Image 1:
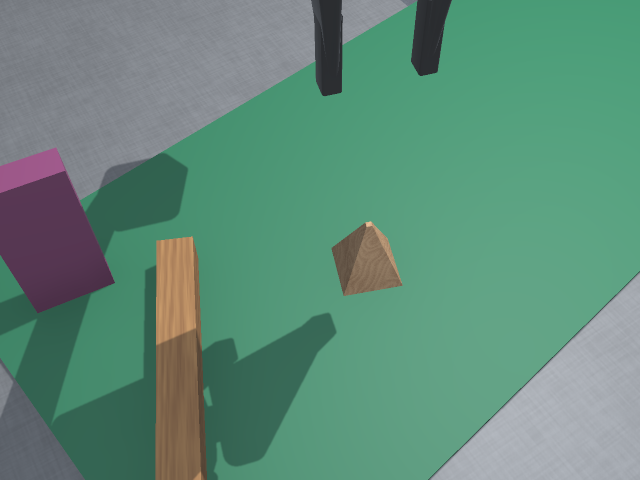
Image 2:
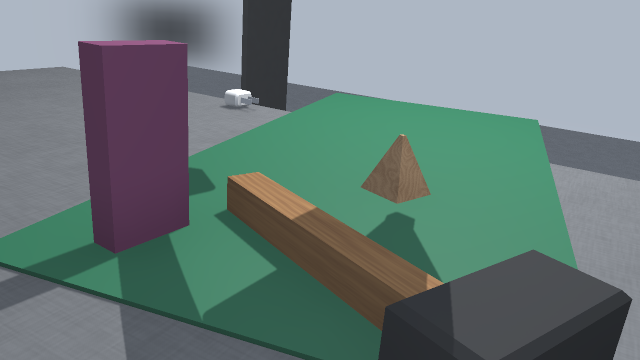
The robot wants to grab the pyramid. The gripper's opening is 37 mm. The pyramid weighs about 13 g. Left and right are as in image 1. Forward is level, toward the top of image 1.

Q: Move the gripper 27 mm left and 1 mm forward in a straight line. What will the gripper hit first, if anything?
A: Nothing
